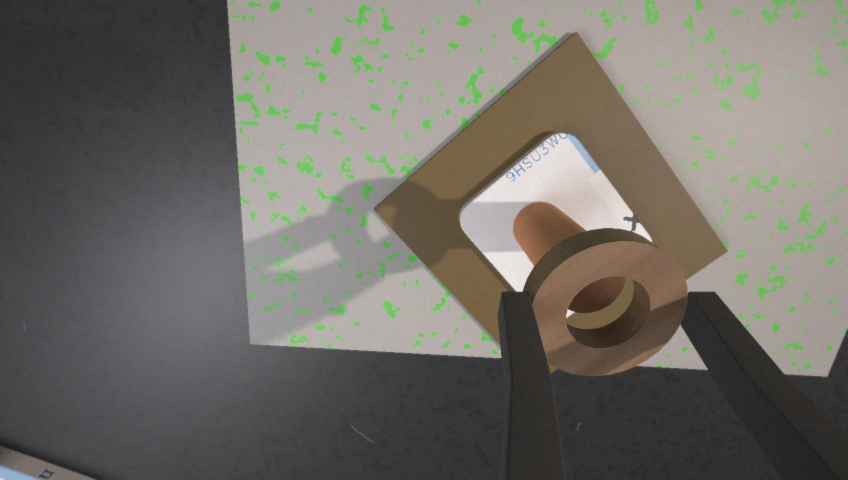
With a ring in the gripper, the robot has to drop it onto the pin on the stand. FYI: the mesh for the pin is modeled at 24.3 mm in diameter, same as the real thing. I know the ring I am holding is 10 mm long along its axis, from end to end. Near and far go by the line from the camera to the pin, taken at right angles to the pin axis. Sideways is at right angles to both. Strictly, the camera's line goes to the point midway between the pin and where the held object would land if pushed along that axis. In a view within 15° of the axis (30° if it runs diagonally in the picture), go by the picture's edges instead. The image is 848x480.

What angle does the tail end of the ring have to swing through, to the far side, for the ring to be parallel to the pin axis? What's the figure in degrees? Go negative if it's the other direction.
-6

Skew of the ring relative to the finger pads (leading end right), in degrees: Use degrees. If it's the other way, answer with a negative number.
-2
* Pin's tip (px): (588, 280)
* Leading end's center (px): (594, 296)
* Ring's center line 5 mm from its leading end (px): (601, 304)
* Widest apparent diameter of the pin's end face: 76 px
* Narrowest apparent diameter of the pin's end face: 65 px
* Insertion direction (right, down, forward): [0.00, -0.31, 0.95]
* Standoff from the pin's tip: 8.7 mm
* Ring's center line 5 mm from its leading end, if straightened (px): (600, 303)
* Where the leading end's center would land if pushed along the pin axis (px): (584, 285)
